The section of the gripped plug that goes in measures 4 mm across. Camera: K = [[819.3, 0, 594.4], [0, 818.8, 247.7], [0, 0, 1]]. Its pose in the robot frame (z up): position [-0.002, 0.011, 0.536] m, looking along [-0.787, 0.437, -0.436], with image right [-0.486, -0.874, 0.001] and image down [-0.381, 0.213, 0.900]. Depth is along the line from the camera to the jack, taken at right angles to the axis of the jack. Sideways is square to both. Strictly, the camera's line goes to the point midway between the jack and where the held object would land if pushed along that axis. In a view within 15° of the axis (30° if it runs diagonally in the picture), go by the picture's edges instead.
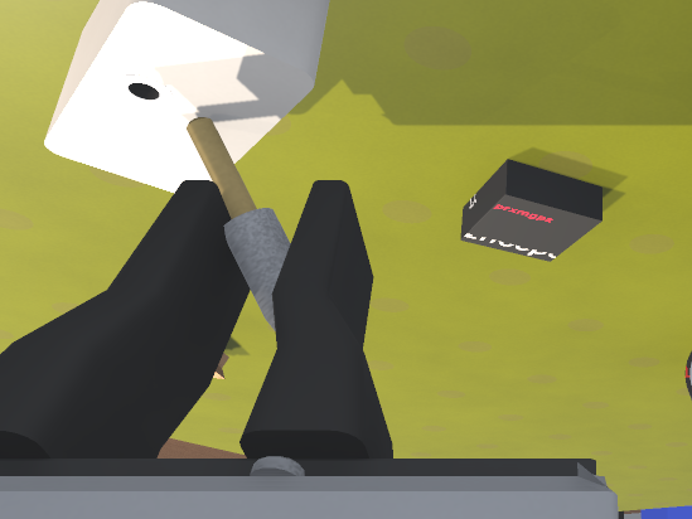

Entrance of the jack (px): (144, 91)
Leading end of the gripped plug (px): (197, 121)
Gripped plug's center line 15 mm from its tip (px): (239, 204)
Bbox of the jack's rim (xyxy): [128, 82, 159, 99]
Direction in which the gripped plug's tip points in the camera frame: [-0.48, -0.87, 0.11]

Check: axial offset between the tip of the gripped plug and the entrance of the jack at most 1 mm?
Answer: Yes
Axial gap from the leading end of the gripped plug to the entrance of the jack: 0.9 mm
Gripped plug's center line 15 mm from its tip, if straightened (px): (176, 205)
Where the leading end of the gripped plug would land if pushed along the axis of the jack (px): (198, 116)

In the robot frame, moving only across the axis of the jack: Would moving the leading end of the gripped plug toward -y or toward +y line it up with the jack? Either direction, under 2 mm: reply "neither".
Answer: neither

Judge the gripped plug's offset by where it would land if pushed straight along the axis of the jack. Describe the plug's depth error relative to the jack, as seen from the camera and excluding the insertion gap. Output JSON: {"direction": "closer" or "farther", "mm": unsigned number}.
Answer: {"direction": "farther", "mm": 2.8}

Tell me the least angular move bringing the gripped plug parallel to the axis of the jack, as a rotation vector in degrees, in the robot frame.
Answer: [-17, 29, 0]

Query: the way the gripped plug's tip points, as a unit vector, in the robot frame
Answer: [0.48, 0.29, -0.83]

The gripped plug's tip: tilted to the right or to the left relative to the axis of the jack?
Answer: Left

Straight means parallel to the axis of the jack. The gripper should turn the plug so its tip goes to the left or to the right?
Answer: So the tip goes to the right.
